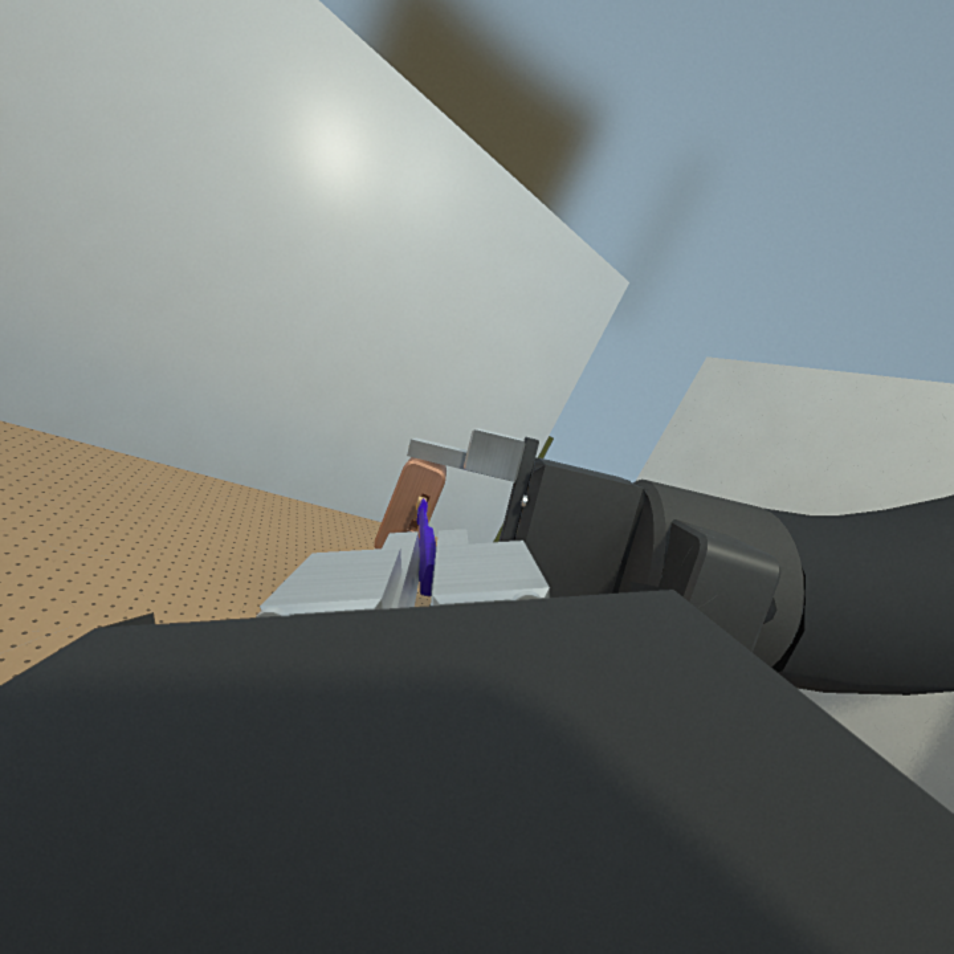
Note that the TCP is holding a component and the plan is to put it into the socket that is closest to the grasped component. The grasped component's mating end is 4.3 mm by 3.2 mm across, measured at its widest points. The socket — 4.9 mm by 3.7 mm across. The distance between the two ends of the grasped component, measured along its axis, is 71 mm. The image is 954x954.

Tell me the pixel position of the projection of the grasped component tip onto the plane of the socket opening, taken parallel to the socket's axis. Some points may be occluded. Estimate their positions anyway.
(422, 498)
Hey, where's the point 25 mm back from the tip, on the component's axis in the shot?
(423, 520)
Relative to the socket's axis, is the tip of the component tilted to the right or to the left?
left
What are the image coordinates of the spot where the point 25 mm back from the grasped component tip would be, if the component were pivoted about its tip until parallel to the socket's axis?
(414, 519)
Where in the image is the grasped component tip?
(421, 501)
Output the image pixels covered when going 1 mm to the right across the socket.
2.3
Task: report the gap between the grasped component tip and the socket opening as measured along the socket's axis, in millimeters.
5.2
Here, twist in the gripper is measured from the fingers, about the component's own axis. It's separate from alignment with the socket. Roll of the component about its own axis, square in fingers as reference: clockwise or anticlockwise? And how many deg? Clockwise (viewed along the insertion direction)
Can't tell exactly from this view: probably between 31° clockwise and 2° anticlockwise. A closer look or another angle would help.
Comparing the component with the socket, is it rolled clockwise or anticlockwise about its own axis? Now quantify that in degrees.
Unclear from this view: probably between 8° clockwise and 25° anticlockwise. A closer look or another angle would help.
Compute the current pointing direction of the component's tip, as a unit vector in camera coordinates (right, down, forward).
[-0.16, -0.17, 0.97]
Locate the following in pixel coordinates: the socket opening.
(424, 500)
